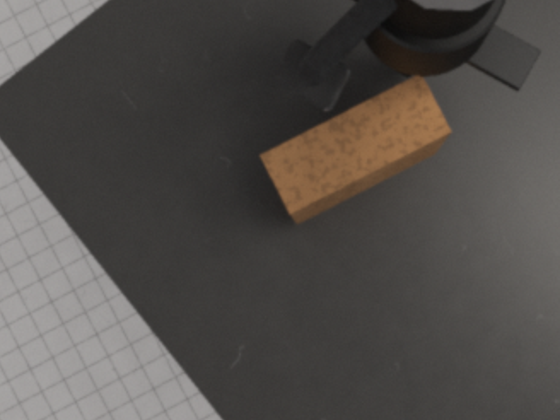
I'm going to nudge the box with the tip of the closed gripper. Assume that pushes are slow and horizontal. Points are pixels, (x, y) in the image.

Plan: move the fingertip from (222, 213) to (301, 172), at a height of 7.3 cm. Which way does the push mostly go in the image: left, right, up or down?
right

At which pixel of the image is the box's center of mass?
(354, 154)

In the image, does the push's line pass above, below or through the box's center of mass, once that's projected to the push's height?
Through it

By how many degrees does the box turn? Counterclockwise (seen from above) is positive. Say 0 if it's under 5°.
0
